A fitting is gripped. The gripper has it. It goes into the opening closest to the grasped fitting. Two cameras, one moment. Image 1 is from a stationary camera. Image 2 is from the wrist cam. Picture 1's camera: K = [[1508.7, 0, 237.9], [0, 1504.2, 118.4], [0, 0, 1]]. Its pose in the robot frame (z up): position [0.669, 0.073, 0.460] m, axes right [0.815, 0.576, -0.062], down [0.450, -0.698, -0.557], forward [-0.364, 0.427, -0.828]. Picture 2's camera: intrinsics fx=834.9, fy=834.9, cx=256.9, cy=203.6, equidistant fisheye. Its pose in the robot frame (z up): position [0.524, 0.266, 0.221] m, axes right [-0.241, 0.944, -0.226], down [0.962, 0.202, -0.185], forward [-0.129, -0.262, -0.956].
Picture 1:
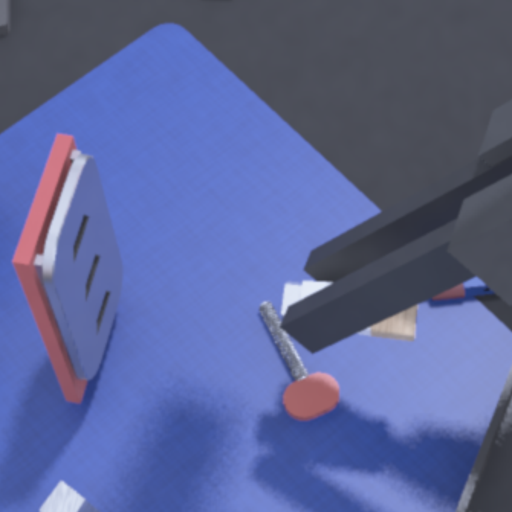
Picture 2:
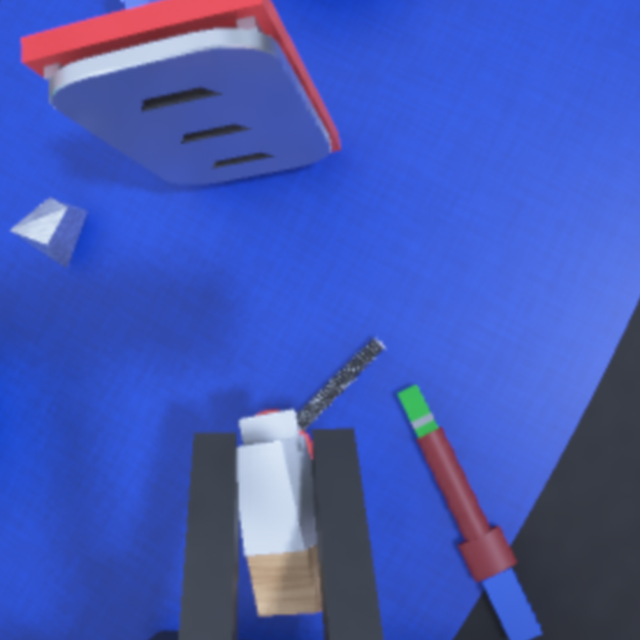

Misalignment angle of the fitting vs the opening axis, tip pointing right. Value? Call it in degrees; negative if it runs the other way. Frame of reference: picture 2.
-3
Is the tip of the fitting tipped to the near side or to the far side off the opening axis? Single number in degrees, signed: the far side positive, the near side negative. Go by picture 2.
+1
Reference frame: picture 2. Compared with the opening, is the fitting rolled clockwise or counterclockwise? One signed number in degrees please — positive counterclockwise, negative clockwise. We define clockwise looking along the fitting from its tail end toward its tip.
+17
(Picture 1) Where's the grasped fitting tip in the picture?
(283, 300)
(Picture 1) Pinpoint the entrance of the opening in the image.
(91, 274)
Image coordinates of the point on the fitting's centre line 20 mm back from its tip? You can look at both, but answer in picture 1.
(351, 308)
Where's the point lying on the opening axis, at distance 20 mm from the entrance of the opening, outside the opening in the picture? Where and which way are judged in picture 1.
(156, 285)
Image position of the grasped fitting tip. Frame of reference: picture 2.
(263, 415)
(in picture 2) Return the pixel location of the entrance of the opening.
(212, 132)
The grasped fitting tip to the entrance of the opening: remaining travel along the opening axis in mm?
58 mm
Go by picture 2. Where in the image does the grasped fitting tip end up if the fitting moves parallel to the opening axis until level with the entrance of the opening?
(225, 130)
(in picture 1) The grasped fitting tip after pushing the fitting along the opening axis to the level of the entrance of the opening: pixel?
(94, 266)
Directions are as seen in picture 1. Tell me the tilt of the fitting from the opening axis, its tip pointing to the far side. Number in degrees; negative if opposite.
-1
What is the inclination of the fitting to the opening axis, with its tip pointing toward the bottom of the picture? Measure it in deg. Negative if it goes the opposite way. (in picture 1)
+3
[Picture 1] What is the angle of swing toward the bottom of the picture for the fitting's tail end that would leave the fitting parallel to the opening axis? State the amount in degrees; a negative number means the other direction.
+3
